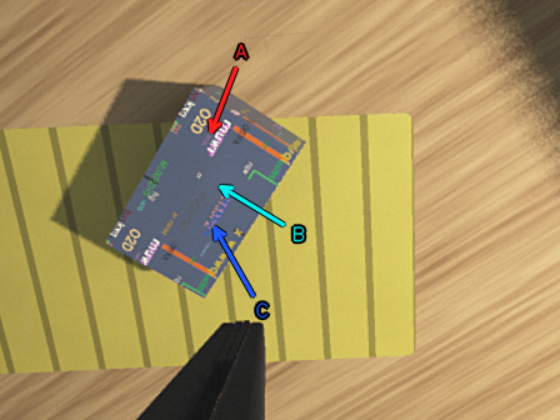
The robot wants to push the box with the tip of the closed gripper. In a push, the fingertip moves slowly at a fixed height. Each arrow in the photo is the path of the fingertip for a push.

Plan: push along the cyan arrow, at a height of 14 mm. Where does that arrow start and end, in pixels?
From [283, 224] to [221, 186]

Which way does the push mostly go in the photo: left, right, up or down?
left

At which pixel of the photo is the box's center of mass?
[212, 189]

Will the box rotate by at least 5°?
No.
